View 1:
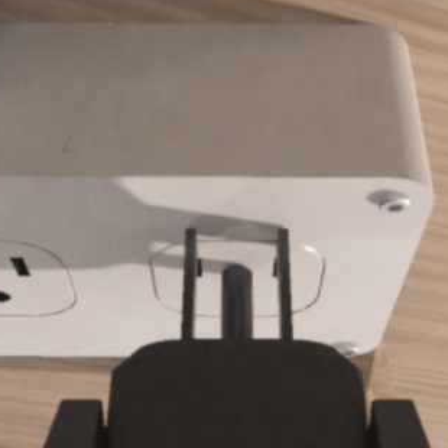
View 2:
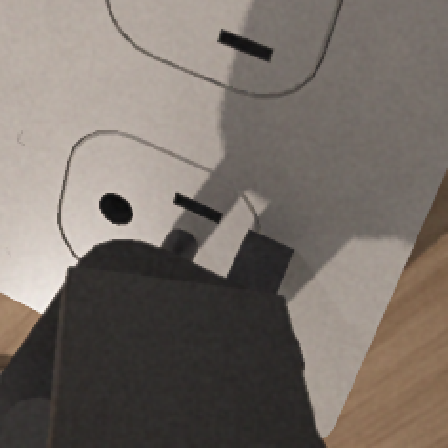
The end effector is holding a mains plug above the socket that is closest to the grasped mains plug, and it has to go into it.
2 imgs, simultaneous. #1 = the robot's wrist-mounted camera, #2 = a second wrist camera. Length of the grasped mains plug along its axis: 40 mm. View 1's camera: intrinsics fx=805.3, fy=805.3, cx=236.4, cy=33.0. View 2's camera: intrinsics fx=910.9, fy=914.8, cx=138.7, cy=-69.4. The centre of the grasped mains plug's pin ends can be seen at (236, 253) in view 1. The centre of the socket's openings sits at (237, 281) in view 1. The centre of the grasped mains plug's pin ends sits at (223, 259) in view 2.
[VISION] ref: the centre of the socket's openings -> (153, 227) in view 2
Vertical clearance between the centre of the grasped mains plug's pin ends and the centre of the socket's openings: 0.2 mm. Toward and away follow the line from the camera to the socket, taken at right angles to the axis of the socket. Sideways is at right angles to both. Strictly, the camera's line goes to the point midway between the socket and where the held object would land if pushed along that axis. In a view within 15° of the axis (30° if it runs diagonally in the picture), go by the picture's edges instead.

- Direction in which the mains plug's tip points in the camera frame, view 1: [0.00, -0.76, 0.65]
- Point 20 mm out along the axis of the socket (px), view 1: (237, 419)
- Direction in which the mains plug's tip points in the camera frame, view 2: [0.39, -0.34, 0.86]
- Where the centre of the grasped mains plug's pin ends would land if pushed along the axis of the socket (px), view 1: (236, 252)
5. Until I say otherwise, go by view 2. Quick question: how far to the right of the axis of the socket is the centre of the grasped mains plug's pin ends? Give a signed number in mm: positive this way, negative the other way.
10.2
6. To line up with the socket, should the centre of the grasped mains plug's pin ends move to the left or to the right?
Left
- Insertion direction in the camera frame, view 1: [0.00, -0.76, 0.65]
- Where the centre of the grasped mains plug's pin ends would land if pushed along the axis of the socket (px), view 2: (223, 259)
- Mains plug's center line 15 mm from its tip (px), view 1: (236, 358)
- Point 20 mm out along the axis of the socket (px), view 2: (90, 330)
